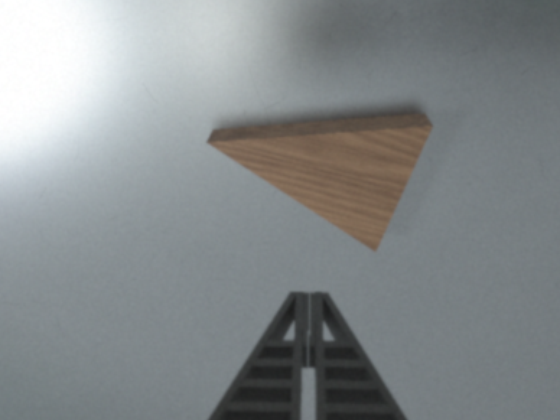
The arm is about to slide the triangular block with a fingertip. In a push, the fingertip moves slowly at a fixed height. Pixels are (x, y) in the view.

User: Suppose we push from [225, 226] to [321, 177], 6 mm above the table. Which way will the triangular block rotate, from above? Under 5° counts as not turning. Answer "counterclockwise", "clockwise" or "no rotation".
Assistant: no rotation
